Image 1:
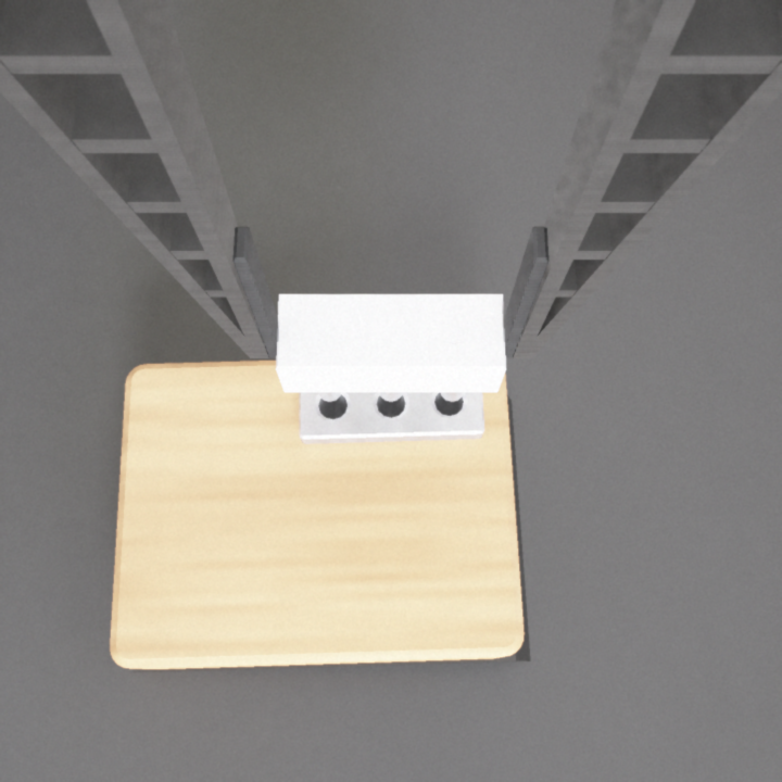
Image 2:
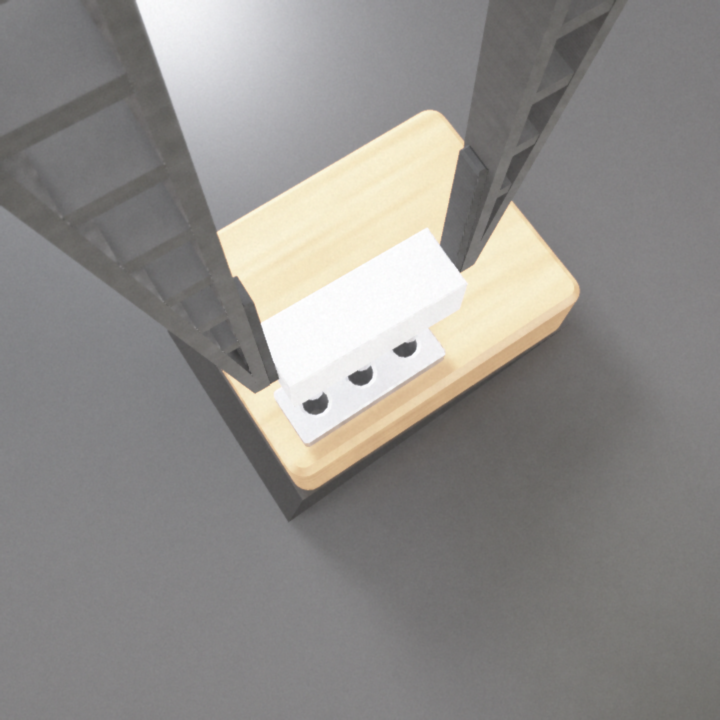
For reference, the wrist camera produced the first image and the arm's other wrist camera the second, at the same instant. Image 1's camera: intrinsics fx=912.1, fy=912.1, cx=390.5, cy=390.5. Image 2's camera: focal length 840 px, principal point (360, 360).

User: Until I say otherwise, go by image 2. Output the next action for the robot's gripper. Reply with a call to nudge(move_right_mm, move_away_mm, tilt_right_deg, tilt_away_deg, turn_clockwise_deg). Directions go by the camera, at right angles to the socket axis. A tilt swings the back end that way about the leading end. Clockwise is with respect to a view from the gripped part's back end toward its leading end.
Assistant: nudge(0.0, -0.1, 0, 0, -2)
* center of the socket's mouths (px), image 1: (391, 402)
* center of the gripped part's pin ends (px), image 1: (390, 389)
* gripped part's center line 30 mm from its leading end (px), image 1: (390, 335)
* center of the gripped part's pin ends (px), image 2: (360, 360)
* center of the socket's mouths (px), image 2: (360, 372)
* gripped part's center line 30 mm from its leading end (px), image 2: (360, 310)
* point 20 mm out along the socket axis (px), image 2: (360, 344)
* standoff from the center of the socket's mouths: 9.0 mm
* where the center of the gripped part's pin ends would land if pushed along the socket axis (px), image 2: (360, 372)
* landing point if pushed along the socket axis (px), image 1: (390, 403)
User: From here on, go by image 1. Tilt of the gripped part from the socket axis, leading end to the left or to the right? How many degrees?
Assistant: 0 degrees
